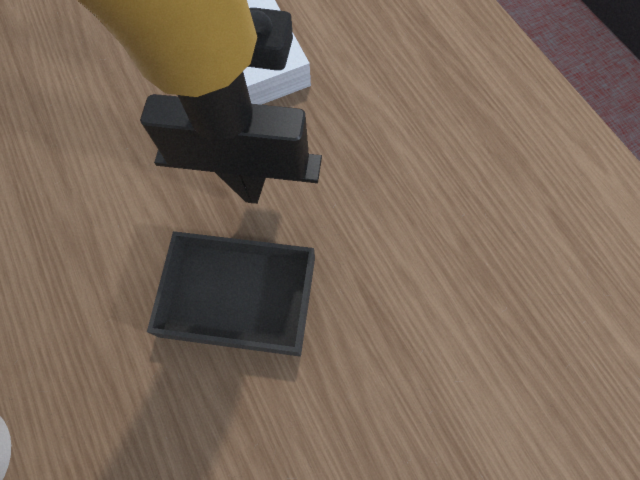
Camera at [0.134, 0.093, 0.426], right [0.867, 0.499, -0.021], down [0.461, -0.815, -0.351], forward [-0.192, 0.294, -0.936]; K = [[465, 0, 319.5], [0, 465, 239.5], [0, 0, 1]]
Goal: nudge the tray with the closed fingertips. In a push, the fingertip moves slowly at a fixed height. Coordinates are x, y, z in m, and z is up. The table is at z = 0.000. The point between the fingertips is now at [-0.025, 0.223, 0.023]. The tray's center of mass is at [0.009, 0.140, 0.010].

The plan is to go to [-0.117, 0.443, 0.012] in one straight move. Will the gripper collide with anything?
Yes.
